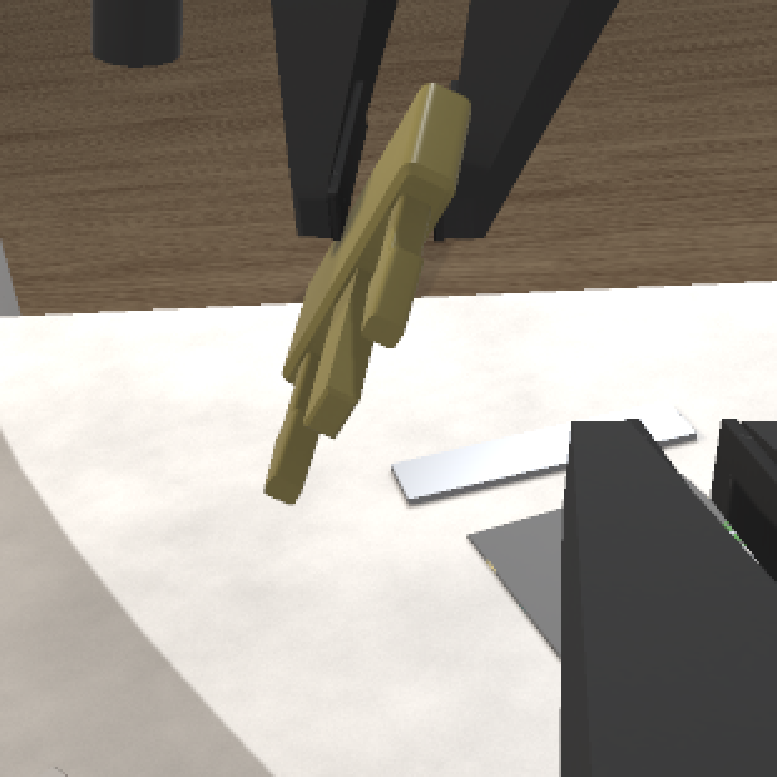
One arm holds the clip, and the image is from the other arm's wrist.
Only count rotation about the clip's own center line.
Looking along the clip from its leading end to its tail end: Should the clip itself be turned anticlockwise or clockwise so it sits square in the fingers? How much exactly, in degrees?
Anticlockwise, 28.8°

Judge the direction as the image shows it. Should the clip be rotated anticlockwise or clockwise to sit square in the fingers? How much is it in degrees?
Anticlockwise, 28.8°

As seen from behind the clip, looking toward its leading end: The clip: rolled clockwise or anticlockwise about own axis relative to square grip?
Anticlockwise

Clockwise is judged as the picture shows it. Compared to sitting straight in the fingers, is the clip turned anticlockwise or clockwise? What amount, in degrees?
Clockwise, 28.8°
